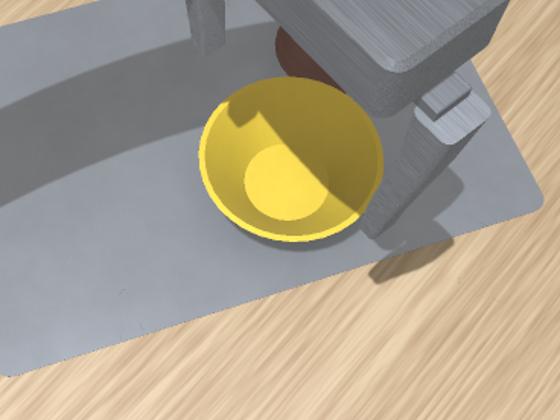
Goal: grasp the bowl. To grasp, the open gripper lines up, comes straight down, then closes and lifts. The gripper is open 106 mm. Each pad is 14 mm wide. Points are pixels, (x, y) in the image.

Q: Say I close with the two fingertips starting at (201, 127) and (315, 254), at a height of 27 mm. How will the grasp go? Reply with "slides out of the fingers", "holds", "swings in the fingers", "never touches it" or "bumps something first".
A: holds
